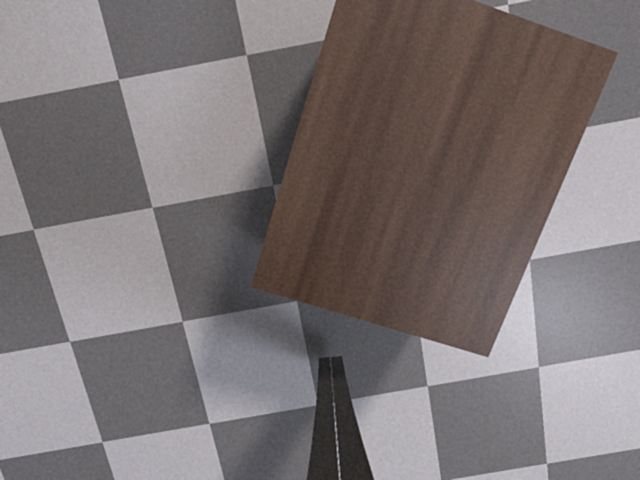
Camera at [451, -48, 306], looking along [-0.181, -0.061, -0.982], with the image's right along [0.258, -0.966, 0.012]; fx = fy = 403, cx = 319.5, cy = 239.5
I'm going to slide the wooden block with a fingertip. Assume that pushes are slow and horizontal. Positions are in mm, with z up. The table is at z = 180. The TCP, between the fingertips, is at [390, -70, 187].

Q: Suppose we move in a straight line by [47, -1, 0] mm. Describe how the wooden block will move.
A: It slides along with almost no turn.

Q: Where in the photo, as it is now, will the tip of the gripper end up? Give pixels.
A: [376, 225]

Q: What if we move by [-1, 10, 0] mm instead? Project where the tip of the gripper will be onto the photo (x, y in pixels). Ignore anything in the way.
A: [300, 359]

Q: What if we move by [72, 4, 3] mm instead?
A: [385, 140]
